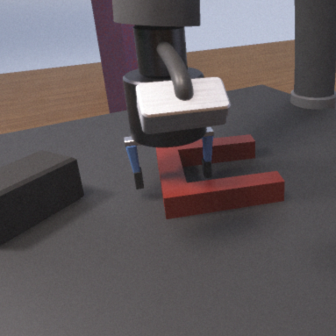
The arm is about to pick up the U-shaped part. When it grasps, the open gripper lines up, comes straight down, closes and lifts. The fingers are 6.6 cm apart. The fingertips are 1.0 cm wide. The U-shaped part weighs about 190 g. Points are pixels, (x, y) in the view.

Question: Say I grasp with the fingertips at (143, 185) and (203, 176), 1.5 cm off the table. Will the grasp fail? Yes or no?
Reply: No
